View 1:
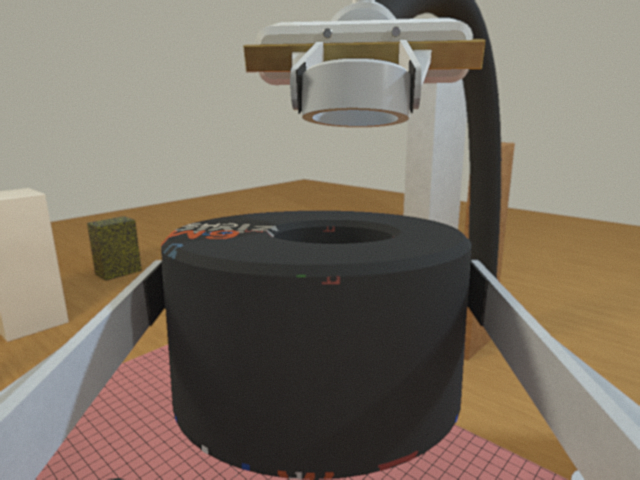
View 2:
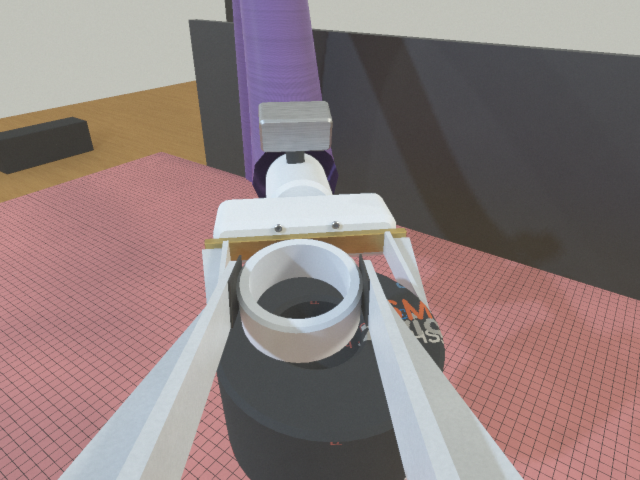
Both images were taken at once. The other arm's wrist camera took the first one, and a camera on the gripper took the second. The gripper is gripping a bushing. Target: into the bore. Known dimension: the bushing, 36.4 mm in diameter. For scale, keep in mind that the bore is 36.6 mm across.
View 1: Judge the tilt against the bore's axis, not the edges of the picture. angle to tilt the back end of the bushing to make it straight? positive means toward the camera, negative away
+7°

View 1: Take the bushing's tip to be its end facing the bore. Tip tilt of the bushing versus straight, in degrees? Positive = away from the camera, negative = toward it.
-7°

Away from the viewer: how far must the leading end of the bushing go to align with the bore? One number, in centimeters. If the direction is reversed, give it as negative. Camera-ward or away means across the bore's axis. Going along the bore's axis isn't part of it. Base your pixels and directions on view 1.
-2.47

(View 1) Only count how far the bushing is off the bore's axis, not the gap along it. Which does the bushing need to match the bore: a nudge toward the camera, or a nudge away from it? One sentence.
It needs a nudge toward the camera.
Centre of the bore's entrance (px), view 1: (333, 230)
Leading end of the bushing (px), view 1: (355, 118)
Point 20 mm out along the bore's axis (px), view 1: (333, 163)
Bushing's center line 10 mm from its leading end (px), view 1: (355, 88)
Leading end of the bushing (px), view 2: (301, 311)
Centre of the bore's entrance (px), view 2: (316, 328)
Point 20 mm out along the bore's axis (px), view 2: (317, 291)
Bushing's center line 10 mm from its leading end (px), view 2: (300, 289)
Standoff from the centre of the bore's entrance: 3.42 cm
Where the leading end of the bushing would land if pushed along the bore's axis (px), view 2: (302, 381)
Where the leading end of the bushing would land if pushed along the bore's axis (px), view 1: (353, 218)

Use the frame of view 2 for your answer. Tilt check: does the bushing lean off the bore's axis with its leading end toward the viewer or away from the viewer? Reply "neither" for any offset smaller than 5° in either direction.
Away

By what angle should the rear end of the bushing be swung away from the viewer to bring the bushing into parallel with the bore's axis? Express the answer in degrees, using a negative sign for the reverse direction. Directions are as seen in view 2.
7
